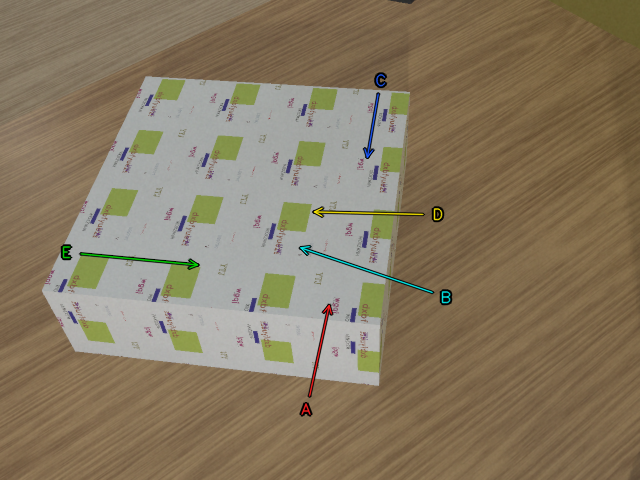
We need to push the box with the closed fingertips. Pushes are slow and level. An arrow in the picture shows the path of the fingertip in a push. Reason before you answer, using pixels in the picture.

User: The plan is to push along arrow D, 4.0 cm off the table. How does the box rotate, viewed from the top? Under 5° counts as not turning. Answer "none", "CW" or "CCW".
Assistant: Center of mass: (250, 215)
Path: (423, 214) to (314, 211)
Looking along the push, its line passes 0.3 cm left of the center of mass.
That leaves almost no lever to turn it.
Answer: none
